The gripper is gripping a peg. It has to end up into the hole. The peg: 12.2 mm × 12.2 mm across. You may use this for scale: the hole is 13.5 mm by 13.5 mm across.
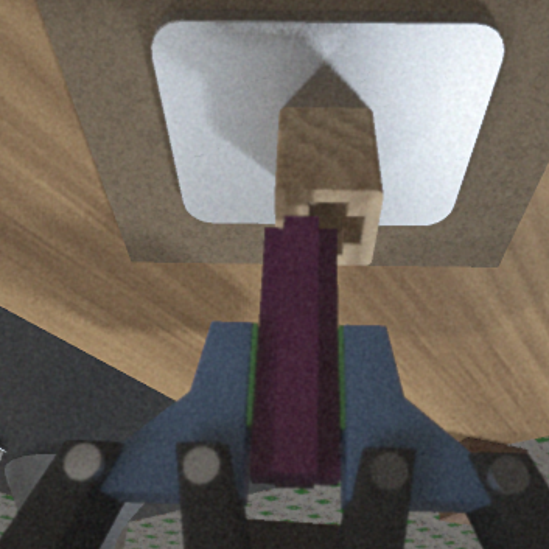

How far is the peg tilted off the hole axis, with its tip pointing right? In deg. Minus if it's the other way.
+1

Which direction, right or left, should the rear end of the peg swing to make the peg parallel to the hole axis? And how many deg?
right, 1 degree

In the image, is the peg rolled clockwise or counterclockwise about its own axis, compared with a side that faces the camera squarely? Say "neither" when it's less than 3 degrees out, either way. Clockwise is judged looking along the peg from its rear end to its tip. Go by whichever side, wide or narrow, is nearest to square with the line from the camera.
neither

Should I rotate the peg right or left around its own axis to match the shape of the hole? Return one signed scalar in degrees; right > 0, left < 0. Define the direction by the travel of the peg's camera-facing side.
0

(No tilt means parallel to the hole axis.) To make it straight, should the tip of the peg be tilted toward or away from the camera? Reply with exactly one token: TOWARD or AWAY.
AWAY

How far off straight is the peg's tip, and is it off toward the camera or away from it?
9°, toward the camera

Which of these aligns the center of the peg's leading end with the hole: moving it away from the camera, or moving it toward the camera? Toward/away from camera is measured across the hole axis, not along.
away

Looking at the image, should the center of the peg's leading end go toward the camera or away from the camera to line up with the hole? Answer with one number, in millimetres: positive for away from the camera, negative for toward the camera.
+5

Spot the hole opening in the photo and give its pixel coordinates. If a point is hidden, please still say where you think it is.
[326, 230]

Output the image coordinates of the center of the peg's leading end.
[300, 237]

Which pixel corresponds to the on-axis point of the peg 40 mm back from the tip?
[294, 474]

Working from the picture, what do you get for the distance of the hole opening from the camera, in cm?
10.0 cm

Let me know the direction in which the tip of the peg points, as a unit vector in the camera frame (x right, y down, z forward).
[0.03, -0.89, 0.45]

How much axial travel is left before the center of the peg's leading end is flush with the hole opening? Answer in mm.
7 mm

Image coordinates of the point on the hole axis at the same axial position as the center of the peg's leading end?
[327, 258]

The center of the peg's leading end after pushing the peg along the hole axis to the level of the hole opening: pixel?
[300, 209]
